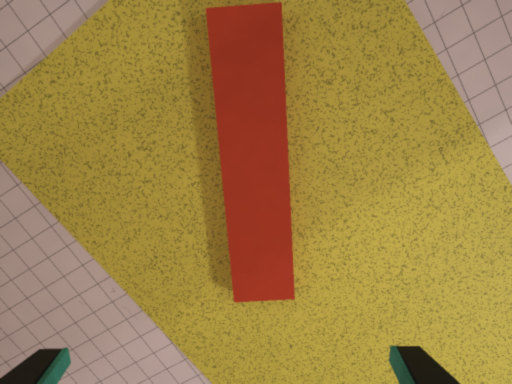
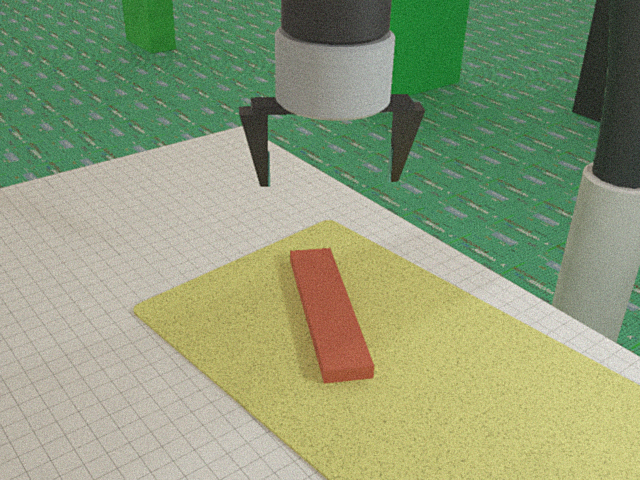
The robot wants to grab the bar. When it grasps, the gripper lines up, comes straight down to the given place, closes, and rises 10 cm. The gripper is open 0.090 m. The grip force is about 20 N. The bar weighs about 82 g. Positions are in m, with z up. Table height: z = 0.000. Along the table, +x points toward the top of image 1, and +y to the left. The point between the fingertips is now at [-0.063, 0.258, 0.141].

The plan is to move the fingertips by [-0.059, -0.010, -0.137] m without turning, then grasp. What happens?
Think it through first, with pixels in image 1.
Open fingertips: [194, 286] and [328, 285]
Their height above the table: 0.004 m
Way in: clear.
The fingers overlap it by 0.009 m from their tips.
Width at the pads: 0.039 m
Once gripped, the pads press on it head-on.
Weight: about 82 g
Center of mass: [255, 167], 0.083 m horizontally from the middle of where it's gripped
The pads can hold that.
Answer: It's held firmly, and lifts cleanly.

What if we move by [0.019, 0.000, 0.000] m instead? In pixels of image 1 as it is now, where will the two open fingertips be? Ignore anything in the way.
[61, 296] and [395, 293]
